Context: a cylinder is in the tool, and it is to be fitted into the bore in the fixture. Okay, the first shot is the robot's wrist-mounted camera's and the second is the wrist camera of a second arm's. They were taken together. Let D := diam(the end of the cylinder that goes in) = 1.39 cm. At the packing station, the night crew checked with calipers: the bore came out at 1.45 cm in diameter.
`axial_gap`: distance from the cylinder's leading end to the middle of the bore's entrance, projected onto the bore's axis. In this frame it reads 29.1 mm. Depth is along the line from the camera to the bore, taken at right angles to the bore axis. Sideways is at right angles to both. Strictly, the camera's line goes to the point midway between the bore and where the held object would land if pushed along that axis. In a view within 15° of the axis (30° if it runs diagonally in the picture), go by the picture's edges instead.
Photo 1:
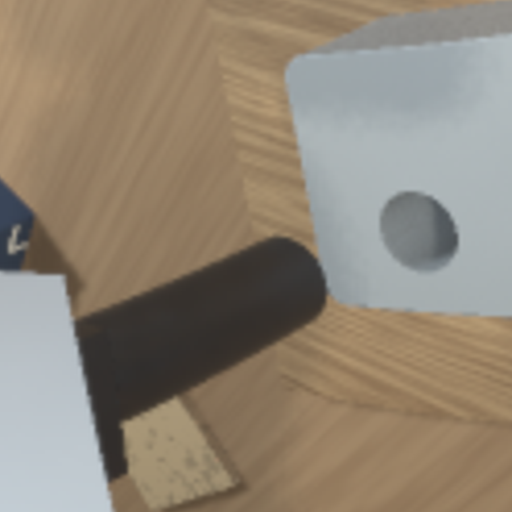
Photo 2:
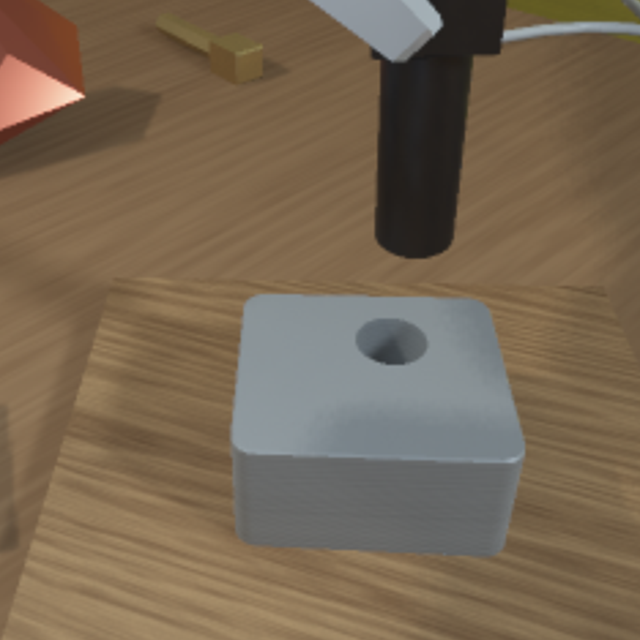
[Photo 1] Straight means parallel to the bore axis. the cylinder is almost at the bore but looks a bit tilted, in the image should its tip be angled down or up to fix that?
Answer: its tip should be angled up.
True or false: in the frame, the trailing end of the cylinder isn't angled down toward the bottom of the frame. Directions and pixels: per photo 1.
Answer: True
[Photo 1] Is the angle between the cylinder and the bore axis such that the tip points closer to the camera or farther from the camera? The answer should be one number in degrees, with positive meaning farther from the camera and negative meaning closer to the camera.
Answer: +4
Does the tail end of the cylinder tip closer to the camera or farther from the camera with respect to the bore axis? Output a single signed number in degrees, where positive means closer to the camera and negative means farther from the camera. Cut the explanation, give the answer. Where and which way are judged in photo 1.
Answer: +4
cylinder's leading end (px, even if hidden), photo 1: [289, 280]
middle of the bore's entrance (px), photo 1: [417, 232]
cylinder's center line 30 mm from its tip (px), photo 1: [131, 357]
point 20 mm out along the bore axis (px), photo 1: [343, 287]
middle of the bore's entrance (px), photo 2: [391, 340]
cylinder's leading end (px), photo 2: [413, 236]
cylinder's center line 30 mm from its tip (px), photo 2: [424, 89]
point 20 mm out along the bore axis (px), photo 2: [398, 260]
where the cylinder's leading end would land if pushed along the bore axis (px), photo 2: [401, 358]
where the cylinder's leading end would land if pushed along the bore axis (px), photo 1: [404, 202]
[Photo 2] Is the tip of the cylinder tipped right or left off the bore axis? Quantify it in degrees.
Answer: right, 1°
